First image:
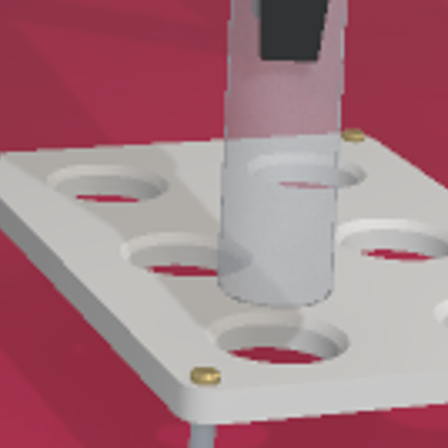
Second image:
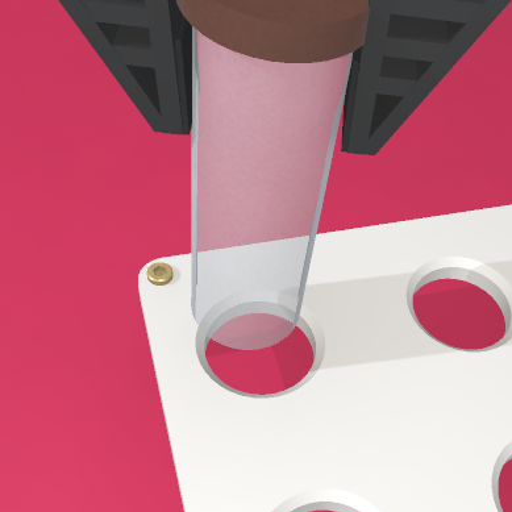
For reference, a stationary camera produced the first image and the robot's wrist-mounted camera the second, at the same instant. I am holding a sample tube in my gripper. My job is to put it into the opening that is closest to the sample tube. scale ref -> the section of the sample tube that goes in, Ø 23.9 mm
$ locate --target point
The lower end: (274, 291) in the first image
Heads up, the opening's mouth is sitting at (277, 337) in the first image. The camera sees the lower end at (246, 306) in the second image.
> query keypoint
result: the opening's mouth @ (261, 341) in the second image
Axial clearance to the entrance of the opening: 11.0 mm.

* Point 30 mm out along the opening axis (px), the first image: (285, 195)
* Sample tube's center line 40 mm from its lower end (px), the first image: (283, 98)
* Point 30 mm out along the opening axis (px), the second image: (267, 259)
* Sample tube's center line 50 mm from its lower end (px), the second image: (264, 134)
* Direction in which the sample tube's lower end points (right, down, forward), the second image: [-0.18, 0.58, 0.79]
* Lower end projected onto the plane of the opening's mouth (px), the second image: (244, 334)
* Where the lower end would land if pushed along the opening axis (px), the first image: (271, 343)
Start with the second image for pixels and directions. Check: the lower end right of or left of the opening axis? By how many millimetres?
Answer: Left, 3.9 mm
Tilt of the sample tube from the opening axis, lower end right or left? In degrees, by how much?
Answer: Left, 2 degrees
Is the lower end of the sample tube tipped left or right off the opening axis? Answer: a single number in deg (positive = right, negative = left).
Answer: -2
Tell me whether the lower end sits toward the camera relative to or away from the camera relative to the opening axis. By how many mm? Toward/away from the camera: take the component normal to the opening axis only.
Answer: Away, 1.7 mm
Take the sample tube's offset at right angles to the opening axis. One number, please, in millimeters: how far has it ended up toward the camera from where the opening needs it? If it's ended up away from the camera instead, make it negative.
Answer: -1.7 mm
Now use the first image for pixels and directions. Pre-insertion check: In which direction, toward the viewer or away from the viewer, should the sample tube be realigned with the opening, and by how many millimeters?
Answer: Away from the viewer, 4.1 mm
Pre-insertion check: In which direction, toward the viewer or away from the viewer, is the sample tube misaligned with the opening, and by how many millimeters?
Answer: Toward the viewer, 4.1 mm
